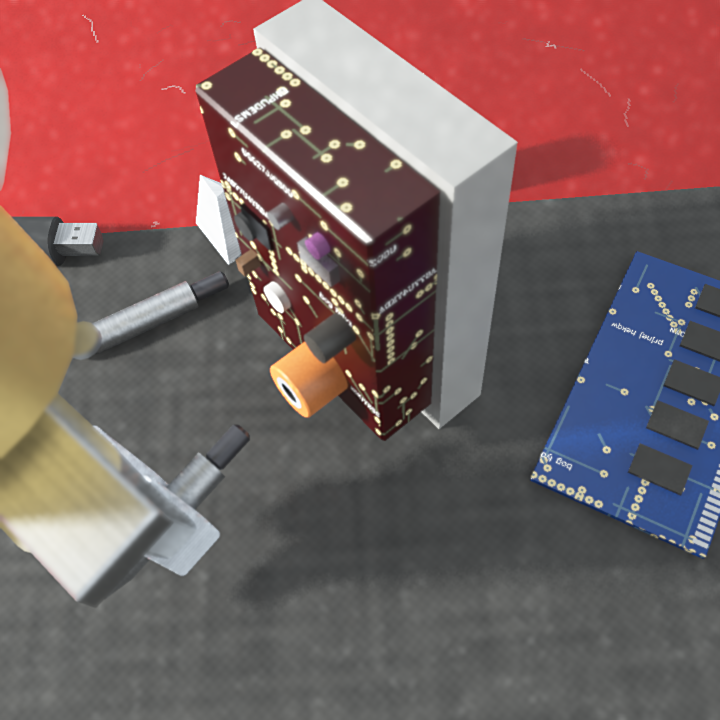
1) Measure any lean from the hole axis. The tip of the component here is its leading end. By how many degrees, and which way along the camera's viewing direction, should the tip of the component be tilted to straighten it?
4° away from the camera

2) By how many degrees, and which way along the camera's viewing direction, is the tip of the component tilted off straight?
4° toward the camera

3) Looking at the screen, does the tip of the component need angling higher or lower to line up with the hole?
Lower

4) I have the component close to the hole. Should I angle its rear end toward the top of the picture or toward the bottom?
Top

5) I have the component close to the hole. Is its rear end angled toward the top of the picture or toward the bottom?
Bottom
